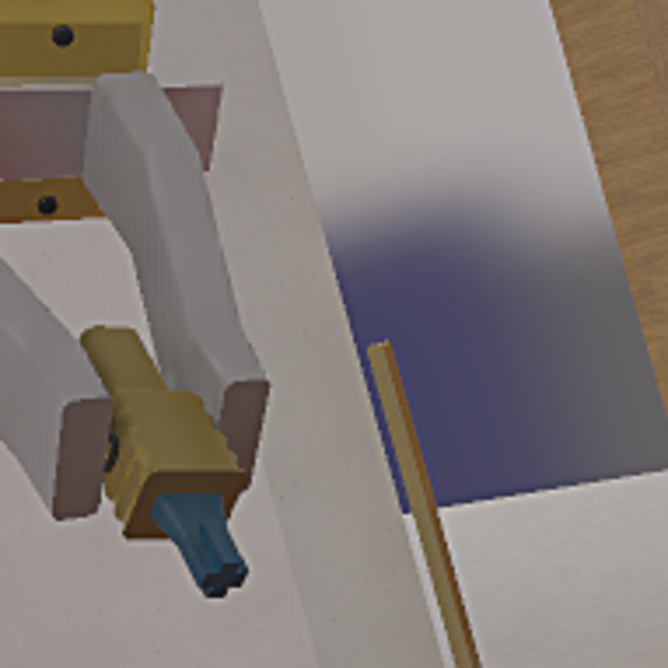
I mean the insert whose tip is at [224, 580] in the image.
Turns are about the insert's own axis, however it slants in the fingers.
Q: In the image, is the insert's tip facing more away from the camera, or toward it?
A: Toward
